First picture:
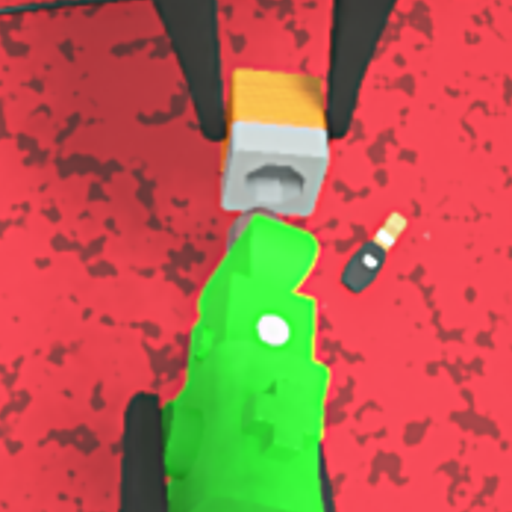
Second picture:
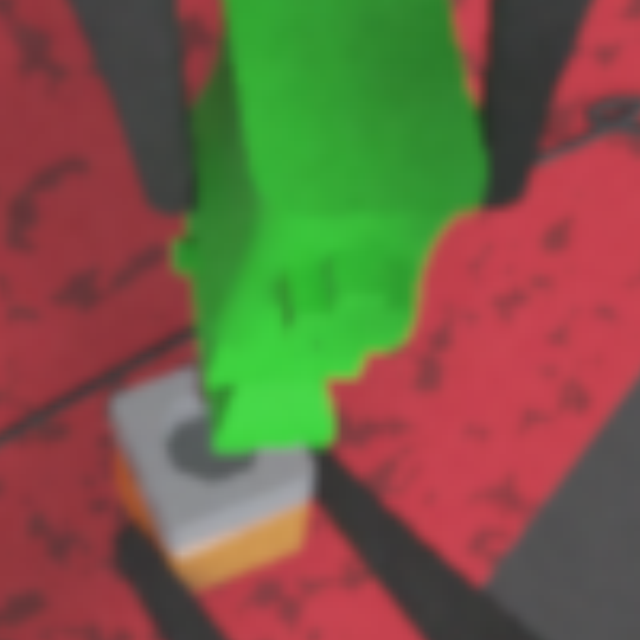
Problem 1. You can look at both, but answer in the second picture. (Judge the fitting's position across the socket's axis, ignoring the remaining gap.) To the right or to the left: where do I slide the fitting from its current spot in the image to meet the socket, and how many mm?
To the left, 2.6 mm
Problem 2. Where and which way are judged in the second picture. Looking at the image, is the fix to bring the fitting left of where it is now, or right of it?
The fix is to bring it left.
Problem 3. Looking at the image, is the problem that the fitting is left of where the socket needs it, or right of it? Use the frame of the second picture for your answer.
It's right of it.
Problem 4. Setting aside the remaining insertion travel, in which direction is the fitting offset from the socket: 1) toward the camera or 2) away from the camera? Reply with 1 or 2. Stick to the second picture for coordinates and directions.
2
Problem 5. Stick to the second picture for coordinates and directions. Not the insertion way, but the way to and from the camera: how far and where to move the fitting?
1.3 mm closer to the camera
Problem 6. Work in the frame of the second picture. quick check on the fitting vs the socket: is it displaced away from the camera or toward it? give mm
away from the camera, 1.3 mm
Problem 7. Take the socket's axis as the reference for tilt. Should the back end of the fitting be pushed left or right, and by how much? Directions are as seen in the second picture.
Left, 6°
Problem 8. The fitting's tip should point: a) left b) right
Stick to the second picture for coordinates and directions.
b
